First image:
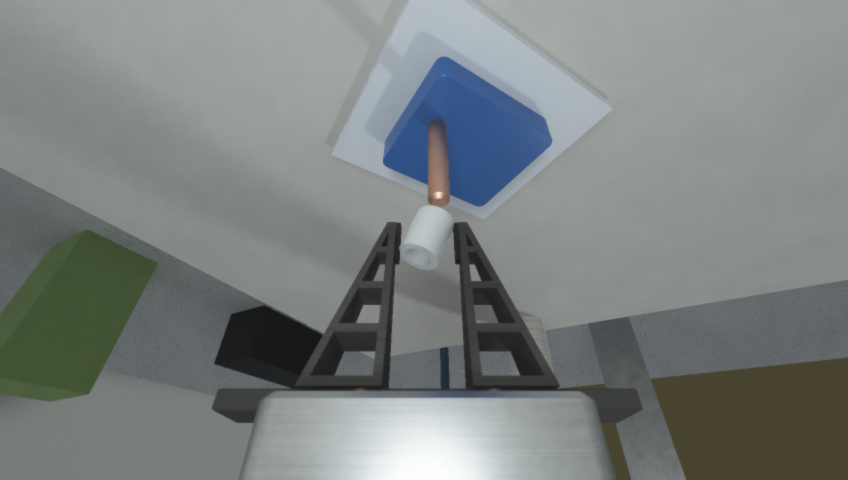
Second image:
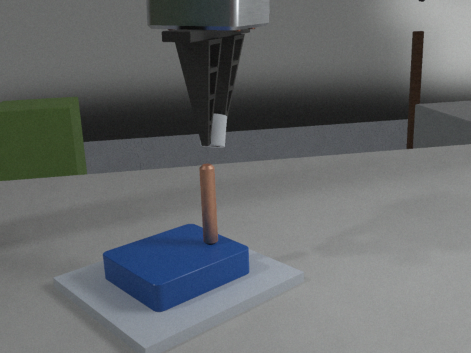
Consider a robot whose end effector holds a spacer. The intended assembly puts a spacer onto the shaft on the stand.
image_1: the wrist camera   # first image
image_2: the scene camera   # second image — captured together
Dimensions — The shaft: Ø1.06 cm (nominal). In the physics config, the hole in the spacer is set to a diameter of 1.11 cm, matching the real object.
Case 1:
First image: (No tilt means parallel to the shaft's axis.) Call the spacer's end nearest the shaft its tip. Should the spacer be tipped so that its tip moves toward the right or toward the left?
Its tip should move toward the left.
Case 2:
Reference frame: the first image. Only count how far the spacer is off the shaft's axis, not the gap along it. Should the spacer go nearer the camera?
No
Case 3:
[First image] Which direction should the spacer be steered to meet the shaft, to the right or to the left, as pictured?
It should be steered to the right.
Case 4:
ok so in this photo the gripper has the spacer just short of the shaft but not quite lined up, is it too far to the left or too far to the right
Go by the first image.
too far to the left
